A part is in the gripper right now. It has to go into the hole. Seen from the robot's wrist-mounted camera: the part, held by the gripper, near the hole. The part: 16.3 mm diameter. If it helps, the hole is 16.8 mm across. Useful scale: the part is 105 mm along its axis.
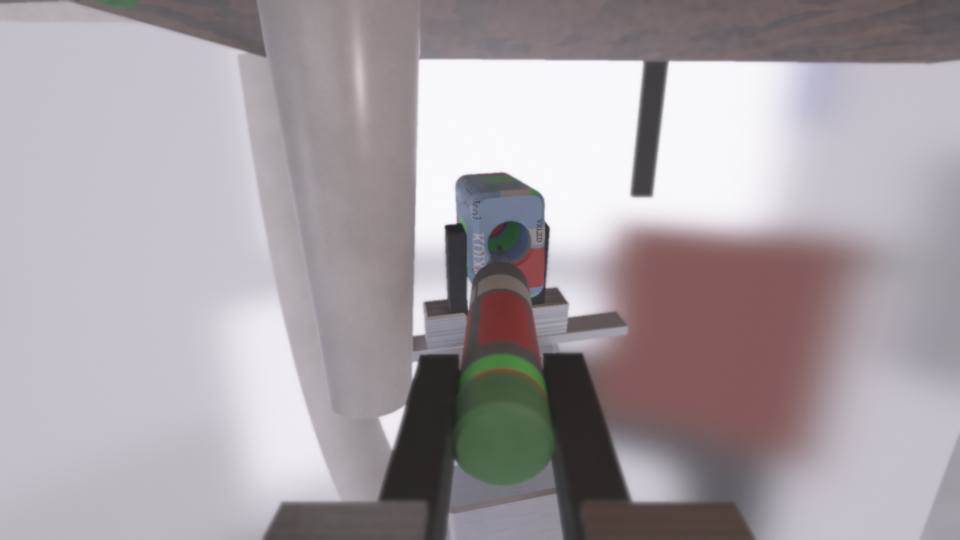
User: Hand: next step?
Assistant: Tilt the part's rear end 13 degrees to the right, pivoting on its leading end. Shift the part 0.005 m to the right. Then guide it straight in.
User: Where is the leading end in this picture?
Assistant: (499, 247)
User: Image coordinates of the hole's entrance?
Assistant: (510, 244)
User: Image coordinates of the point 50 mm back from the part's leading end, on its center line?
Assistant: (500, 304)
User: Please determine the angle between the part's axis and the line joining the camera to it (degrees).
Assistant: 18 degrees
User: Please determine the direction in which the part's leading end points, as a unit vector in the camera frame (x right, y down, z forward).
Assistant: [0.03, -0.35, 0.94]
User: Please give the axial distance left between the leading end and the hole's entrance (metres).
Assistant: 0.002 m
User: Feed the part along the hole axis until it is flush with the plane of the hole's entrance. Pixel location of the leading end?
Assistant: (497, 245)
